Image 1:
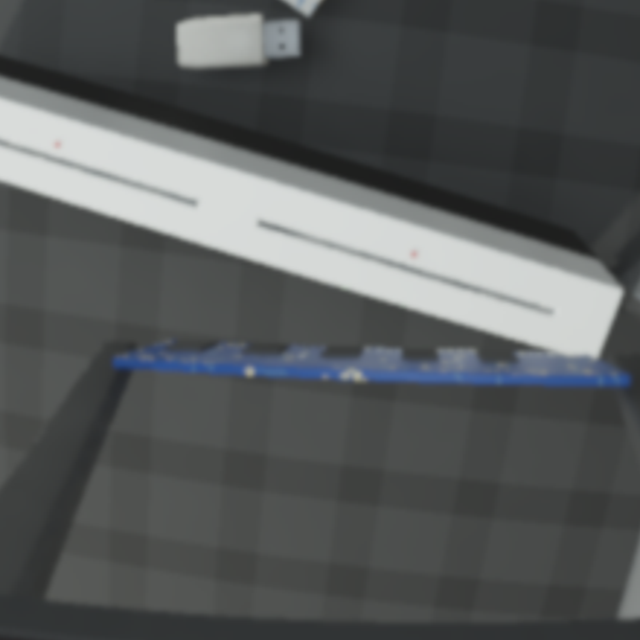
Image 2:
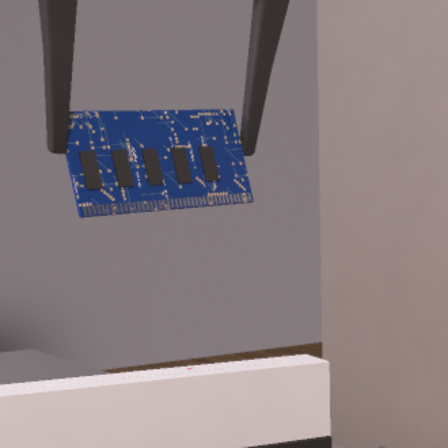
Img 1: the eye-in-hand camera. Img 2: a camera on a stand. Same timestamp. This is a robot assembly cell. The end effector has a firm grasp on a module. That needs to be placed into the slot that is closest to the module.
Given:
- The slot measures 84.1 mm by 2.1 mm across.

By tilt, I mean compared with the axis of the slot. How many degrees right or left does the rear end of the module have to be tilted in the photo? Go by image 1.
1.9° right.
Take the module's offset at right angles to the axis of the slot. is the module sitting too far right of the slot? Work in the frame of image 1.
no
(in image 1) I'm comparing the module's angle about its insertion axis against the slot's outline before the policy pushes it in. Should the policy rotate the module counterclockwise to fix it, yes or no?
No.
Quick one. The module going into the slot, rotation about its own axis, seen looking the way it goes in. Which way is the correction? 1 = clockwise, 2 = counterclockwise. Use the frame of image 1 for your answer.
1
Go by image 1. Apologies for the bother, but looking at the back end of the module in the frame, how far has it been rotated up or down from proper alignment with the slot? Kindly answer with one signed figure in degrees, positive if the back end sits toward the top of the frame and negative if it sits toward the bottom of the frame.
+14.4°
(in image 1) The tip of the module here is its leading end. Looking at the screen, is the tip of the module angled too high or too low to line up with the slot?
Too low
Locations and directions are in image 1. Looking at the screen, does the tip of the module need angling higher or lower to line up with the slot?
Higher
